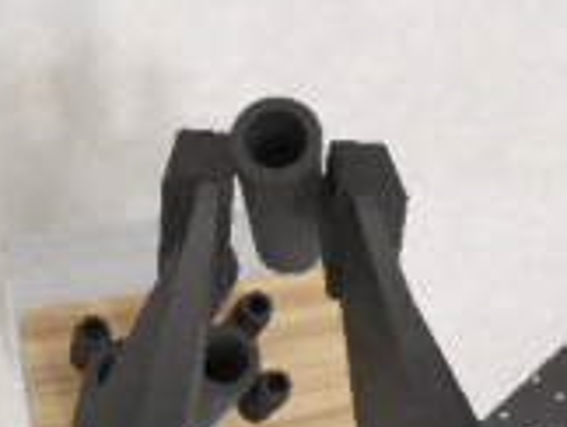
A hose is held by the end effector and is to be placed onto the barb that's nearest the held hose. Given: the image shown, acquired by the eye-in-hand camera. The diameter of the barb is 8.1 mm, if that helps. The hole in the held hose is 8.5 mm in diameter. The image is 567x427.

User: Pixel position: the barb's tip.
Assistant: (257, 305)
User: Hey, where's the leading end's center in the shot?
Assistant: (290, 241)
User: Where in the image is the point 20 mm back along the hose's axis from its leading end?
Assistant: (285, 206)
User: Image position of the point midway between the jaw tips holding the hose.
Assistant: (278, 186)
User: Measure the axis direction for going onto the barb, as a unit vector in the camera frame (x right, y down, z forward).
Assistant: [-0.10, 0.47, 0.88]
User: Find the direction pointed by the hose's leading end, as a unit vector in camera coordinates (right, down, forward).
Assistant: [0.20, 0.38, 0.90]
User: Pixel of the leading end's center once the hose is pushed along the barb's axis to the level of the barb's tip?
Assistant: (258, 288)
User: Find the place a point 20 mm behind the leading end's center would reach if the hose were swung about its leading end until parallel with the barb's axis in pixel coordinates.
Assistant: (321, 194)
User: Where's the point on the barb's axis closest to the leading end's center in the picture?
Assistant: (289, 260)
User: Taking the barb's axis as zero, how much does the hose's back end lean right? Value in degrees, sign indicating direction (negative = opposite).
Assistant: -17
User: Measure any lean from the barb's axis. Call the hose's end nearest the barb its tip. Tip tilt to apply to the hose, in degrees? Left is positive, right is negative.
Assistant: +17°
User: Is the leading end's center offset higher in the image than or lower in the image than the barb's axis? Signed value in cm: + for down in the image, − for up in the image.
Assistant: -0.36
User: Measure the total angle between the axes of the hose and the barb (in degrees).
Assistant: 18
